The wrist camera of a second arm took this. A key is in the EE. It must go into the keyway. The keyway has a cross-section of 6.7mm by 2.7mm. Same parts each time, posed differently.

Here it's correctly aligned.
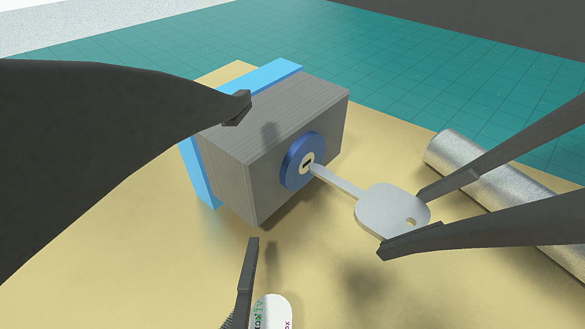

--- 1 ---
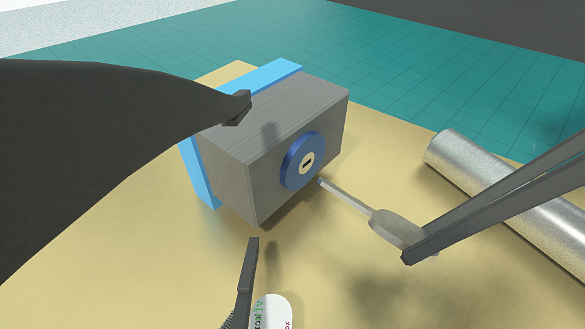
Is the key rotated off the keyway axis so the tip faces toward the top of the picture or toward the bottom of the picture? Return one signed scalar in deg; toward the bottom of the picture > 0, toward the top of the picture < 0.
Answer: -1

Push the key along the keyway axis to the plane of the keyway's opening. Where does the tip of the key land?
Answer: (302, 169)

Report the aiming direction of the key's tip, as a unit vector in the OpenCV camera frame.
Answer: [-0.74, -0.47, 0.48]

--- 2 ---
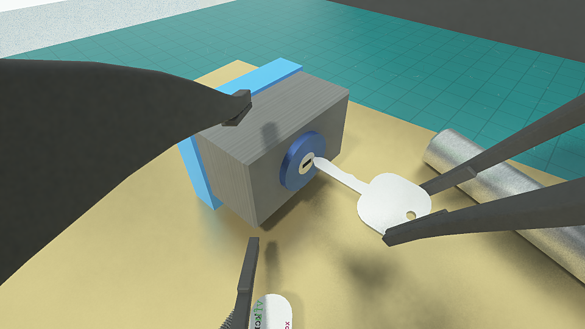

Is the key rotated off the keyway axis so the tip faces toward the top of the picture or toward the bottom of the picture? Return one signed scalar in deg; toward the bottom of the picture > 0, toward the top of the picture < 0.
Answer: -1

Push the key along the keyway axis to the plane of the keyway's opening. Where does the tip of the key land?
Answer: (313, 159)

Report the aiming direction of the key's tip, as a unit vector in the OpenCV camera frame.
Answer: [-0.76, -0.48, 0.44]

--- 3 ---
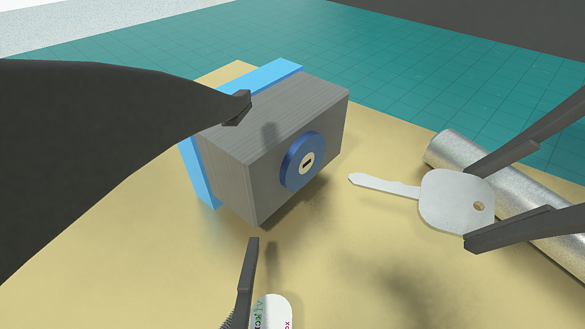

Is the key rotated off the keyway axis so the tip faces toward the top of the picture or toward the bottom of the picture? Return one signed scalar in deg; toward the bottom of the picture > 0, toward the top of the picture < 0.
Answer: 17

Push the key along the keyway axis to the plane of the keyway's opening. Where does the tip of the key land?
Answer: (309, 155)

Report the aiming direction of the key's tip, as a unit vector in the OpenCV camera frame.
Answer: [-0.93, -0.22, 0.28]

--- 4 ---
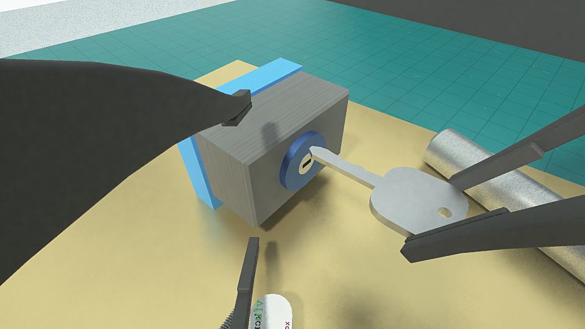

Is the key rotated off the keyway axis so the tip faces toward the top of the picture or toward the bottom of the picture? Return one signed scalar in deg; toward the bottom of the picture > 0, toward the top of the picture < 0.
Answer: 2

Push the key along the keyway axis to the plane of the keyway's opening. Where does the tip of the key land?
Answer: (292, 139)

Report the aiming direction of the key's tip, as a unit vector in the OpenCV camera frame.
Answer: [-0.77, -0.42, 0.47]

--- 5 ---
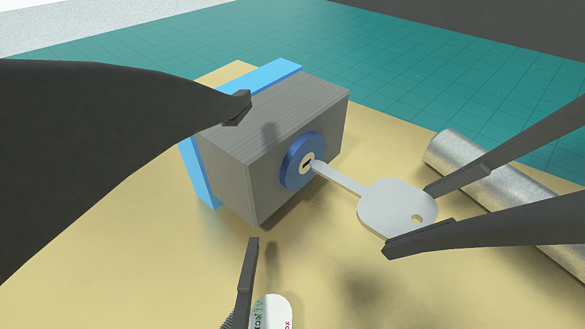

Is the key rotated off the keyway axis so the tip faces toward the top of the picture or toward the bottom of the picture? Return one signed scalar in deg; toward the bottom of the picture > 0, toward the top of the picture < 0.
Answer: 1

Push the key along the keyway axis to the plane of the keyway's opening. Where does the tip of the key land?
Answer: (305, 158)

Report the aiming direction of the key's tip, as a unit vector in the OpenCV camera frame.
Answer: [-0.75, -0.44, 0.50]

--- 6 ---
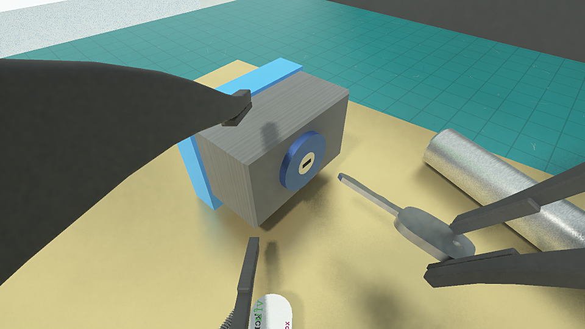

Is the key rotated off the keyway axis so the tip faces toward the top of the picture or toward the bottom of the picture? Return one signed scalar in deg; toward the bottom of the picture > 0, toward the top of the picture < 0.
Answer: -2

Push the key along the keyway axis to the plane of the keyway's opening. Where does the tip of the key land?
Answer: (306, 156)

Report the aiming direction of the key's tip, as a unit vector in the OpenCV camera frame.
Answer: [-0.72, -0.48, 0.50]

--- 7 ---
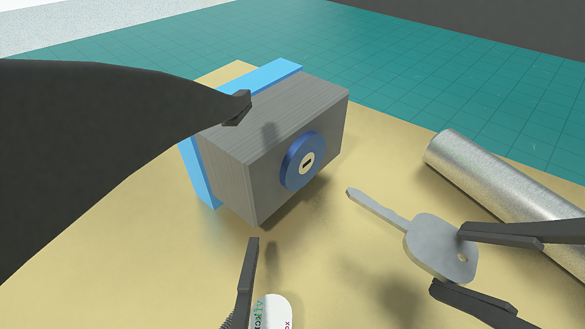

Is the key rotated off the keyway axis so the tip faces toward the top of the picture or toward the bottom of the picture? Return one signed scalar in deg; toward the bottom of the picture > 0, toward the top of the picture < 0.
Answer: -1

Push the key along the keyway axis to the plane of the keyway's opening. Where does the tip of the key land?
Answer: (306, 165)

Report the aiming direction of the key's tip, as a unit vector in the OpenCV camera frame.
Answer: [-0.80, -0.50, 0.34]
